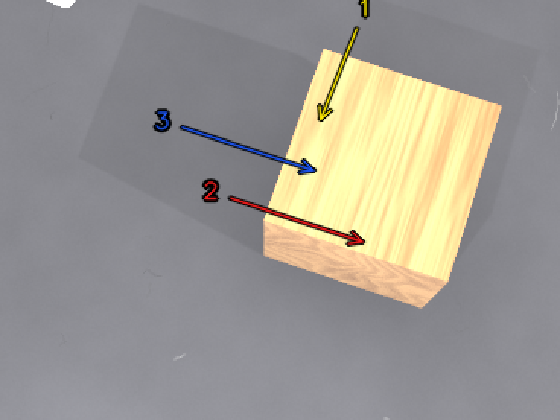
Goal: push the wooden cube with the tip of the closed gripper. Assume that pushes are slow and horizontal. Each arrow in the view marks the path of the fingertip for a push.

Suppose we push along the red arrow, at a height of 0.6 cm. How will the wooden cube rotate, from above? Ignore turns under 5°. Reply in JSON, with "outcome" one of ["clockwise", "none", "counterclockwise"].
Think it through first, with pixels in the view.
The push goes from [230, 198] to [361, 241].
In the view, it goes mostly right.
The center of mass is at [375, 185]. Projected to the push's height, it's at [368, 201].
The push's line passes below the center of mass.
Pushing right, below the center of mass, turns it counterclockwise.
Answer: {"outcome": "counterclockwise"}
